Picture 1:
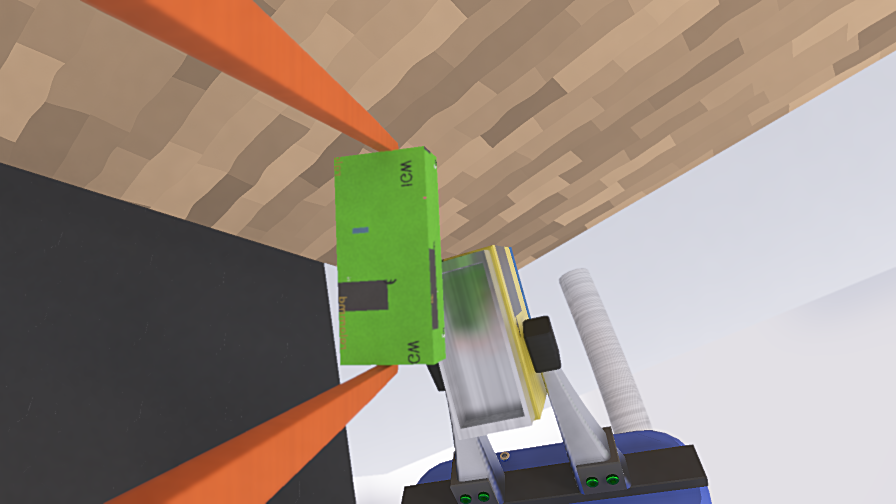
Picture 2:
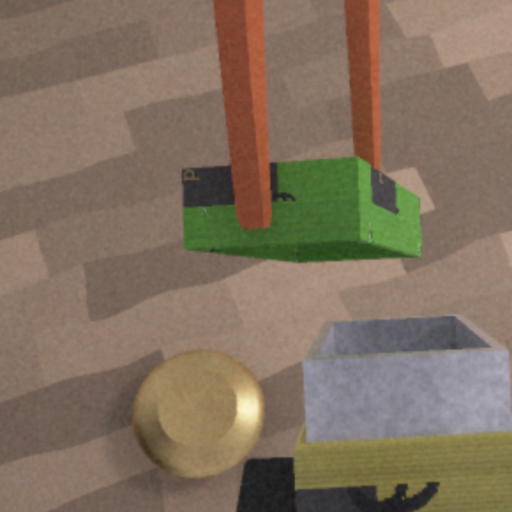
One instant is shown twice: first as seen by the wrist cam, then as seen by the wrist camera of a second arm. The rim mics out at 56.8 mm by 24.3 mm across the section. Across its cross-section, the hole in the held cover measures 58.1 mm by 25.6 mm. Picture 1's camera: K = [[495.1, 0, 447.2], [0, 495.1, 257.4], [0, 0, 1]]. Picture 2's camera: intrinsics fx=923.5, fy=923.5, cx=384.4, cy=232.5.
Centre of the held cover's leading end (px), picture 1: x=397, y=259
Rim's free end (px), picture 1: x=471, y=345
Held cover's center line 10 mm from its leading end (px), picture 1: x=385, y=257
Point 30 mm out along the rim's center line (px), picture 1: x=447, y=365
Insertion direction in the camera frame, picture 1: [0.26, 0.00, 0.97]
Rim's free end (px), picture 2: x=398, y=332
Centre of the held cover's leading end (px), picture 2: x=322, y=254
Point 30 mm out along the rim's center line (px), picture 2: x=388, y=131
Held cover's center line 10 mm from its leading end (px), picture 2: x=320, y=200
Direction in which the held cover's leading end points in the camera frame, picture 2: [0.04, 1.00, -0.07]
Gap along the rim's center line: 11.9 mm
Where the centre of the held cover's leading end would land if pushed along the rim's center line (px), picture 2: x=325, y=319
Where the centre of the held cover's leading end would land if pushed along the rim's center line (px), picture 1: x=410, y=259
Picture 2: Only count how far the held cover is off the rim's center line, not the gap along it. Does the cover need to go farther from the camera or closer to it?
Closer to the camera, by 32.3 mm.
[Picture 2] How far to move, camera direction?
32.3 mm toward the camera.
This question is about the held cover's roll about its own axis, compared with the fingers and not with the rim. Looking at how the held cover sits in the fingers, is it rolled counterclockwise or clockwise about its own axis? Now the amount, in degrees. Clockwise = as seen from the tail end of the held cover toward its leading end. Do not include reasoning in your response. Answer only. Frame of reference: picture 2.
Counterclockwise, 4 deg
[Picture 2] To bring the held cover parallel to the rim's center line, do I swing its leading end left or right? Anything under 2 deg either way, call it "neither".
neither
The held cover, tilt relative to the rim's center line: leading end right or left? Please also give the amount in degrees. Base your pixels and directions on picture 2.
Left, 1 deg
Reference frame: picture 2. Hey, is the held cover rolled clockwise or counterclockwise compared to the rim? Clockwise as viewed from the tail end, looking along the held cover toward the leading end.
Clockwise
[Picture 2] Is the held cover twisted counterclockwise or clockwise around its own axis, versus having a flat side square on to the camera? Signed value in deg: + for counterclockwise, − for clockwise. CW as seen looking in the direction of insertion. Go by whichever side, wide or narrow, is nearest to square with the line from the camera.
-15
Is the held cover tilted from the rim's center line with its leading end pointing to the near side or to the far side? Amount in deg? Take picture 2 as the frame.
Near side, 4 deg
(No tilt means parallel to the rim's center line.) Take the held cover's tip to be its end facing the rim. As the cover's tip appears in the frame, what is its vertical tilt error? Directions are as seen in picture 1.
Tip tilted down
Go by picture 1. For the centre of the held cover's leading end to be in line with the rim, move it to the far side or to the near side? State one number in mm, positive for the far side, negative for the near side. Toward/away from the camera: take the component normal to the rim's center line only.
-11.0
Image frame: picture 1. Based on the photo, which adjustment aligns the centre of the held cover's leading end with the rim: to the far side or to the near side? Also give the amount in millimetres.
Near side, 11.0 mm
